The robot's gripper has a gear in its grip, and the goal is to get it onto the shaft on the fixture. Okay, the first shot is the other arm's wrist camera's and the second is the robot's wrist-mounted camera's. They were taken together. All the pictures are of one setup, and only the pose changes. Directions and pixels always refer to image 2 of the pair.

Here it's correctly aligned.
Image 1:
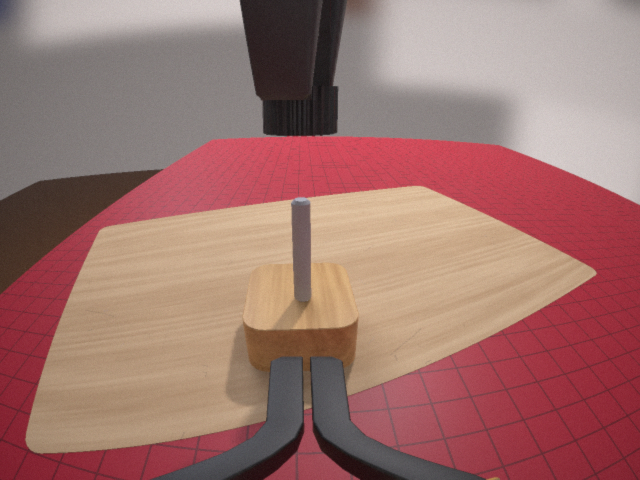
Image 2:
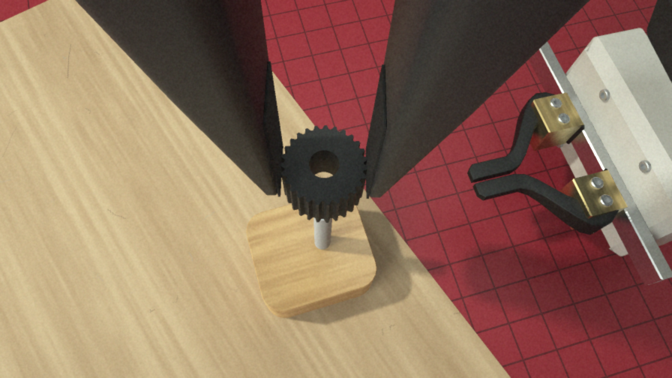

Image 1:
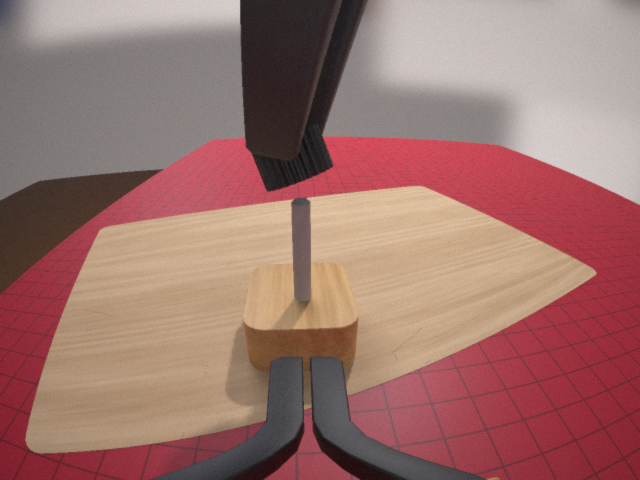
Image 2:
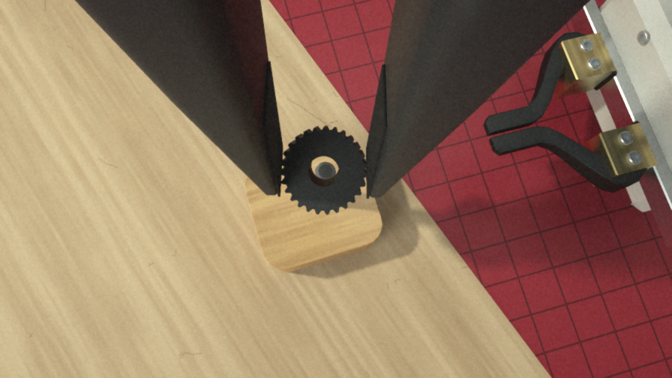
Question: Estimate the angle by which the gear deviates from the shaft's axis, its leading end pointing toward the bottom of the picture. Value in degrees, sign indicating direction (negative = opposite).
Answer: -21

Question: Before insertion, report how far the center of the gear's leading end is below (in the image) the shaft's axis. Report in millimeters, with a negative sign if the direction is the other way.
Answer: 0.3
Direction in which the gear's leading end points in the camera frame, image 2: [0.01, -0.15, 0.99]
